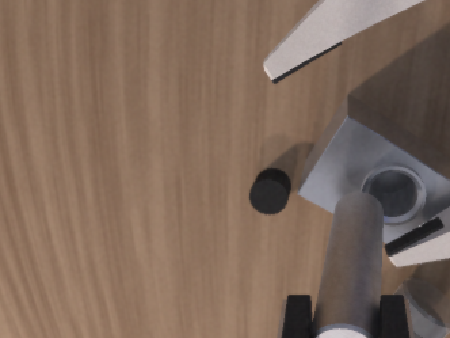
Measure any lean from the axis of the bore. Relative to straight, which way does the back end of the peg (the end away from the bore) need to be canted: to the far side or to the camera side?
Camera side
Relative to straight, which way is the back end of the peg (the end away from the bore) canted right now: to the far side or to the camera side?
Far side
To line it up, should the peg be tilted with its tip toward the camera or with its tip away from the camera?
Tilt it 5° with its tip away from the camera.
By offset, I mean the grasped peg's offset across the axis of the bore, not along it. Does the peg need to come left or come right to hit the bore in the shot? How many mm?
Right, 16 mm
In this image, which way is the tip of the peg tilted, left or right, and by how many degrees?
Right, 5 degrees
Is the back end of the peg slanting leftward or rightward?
It slants leftward.
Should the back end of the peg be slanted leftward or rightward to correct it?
It should be slanted rightward.
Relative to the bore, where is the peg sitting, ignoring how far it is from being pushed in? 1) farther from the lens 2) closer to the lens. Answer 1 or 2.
1
